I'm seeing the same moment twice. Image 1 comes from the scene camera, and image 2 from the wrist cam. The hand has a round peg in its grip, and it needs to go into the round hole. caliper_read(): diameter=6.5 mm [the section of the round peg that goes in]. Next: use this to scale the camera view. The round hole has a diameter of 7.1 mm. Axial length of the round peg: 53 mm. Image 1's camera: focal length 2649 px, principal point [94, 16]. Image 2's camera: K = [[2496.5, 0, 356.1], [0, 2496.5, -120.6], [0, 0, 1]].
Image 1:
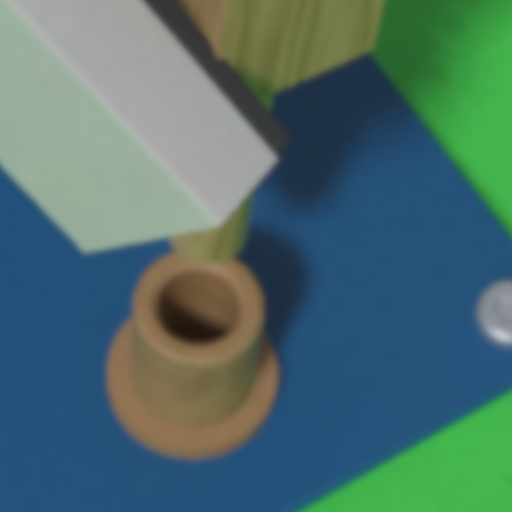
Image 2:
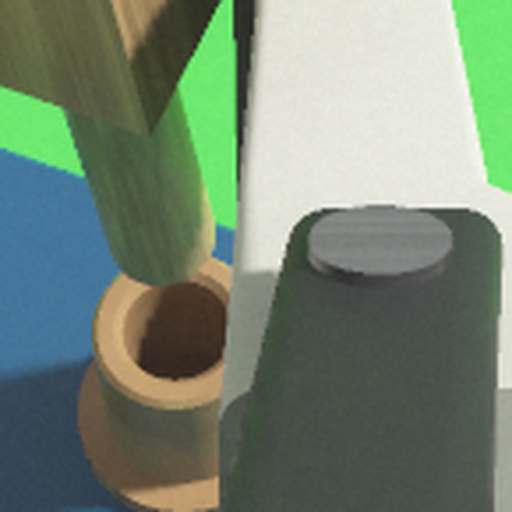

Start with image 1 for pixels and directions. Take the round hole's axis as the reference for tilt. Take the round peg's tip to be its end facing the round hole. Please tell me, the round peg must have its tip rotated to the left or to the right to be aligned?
To the right.
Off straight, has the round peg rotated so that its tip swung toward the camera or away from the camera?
Toward the camera
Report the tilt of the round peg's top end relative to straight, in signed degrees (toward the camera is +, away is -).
-4°
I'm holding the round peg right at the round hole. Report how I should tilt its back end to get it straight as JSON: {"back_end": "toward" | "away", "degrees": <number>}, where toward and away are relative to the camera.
{"back_end": "toward", "degrees": 4}
